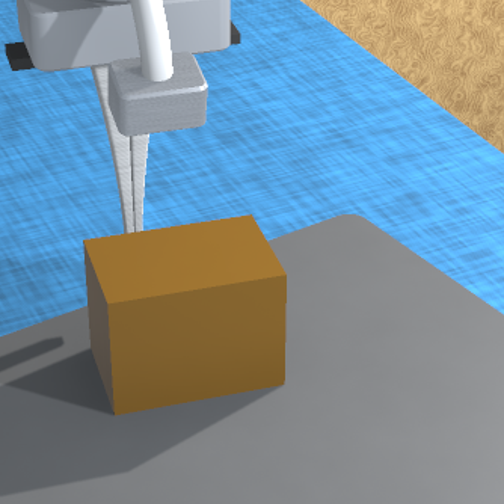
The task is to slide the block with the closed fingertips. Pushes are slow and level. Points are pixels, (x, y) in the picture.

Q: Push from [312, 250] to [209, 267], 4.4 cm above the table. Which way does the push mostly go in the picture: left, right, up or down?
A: left

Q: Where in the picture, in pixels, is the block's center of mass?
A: [184, 312]

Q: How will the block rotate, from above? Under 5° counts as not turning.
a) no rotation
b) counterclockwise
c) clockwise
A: b
